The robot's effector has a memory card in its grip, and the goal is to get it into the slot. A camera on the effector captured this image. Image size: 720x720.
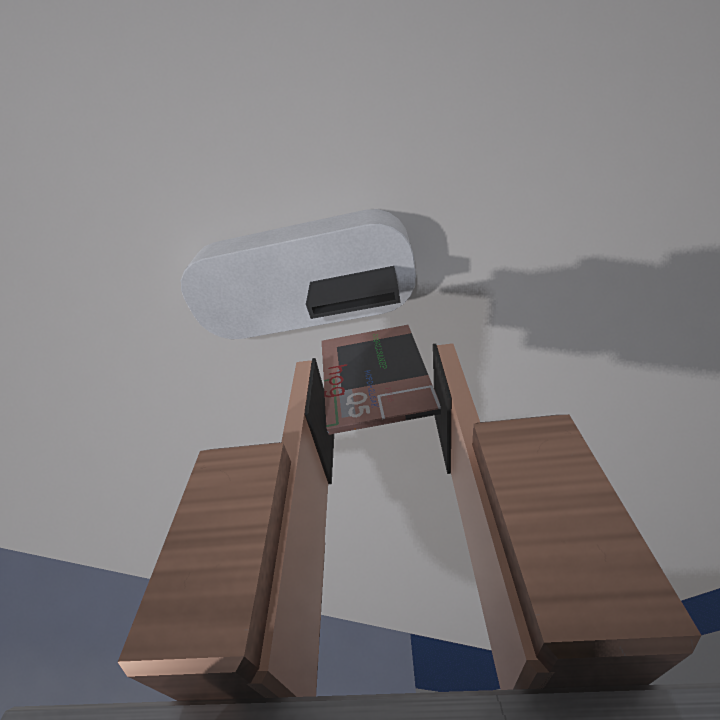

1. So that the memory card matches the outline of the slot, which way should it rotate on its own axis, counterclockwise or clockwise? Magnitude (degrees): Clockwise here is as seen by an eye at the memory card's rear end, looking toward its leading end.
Counterclockwise, 3°
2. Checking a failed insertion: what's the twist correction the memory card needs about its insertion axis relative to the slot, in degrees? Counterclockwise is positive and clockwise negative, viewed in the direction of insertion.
3°
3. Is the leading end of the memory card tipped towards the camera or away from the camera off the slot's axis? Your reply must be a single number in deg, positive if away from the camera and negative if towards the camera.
1
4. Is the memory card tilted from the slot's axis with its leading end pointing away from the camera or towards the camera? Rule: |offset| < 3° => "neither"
neither
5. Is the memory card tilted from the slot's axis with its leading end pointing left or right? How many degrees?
Left, 6°
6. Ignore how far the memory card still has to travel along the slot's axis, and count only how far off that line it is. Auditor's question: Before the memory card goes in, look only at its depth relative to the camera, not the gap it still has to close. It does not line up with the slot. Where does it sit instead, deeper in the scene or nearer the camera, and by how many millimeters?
Deeper in the scene, 3 mm
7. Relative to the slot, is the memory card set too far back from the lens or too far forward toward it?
Too far back from the lens, 3 mm.
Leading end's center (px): [365, 335]
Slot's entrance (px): [353, 303]
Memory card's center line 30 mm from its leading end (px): [383, 414]
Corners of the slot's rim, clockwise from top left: [311, 307], [394, 292], [395, 299], [313, 314]
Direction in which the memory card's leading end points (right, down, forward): [-0.10, -0.61, 0.79]
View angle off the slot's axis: 31°
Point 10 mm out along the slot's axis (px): [353, 322]
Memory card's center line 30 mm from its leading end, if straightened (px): [368, 417]
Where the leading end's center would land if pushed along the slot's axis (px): [364, 313]
